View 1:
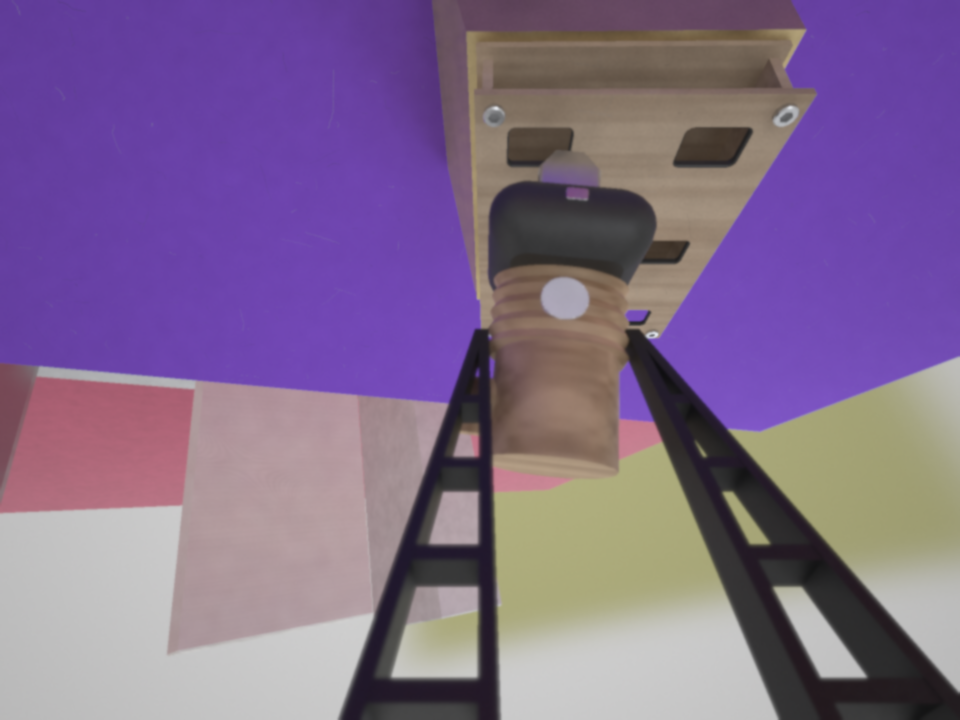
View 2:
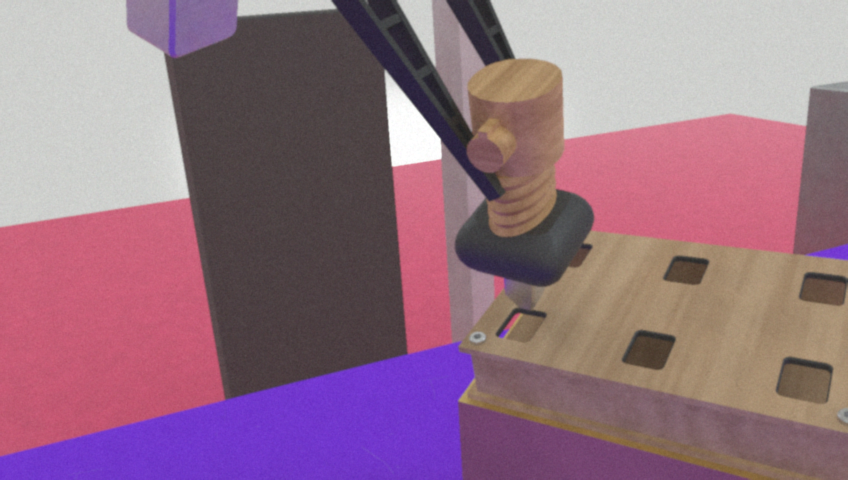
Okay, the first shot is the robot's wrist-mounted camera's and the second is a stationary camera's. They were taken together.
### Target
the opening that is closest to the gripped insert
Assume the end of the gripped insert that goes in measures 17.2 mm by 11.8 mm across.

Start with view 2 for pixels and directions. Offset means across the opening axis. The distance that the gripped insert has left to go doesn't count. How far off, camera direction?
8 mm too far from the camera.

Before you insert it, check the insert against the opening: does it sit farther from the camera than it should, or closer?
Farther

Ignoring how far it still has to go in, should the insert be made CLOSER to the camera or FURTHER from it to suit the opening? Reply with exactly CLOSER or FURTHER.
CLOSER

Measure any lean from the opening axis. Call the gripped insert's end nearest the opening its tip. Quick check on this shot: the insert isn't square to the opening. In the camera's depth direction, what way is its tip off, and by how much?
Away from the camera, 8°

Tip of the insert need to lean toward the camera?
Yes

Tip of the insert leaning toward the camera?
No

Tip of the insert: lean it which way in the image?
Right

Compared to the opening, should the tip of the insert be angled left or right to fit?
Right.

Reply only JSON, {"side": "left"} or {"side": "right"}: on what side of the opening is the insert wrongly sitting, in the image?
{"side": "right"}

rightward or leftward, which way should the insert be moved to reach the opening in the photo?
leftward
